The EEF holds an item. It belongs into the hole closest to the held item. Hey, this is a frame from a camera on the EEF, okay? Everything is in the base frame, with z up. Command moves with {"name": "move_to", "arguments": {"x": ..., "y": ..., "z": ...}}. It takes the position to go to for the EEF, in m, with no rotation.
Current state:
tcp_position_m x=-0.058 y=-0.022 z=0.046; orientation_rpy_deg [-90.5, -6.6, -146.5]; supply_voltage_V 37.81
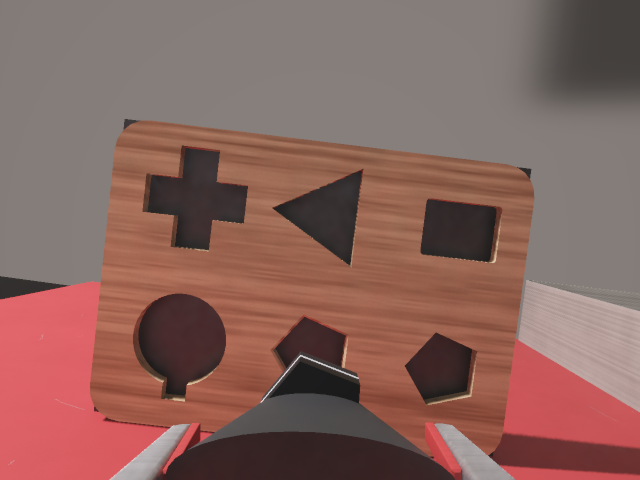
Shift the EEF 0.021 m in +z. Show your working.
Now at x=-0.058 y=-0.022 z=0.046
Move by x=0.000 y=0.000 z=0.021
x: -0.058 + 0.000 = -0.058
y: -0.022 + 0.000 = -0.022
z: 0.046 + 0.021 = 0.067
Answer: {"name": "move_to", "arguments": {"x": -0.058, "y": -0.022, "z": 0.067}}

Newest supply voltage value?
37.81 V
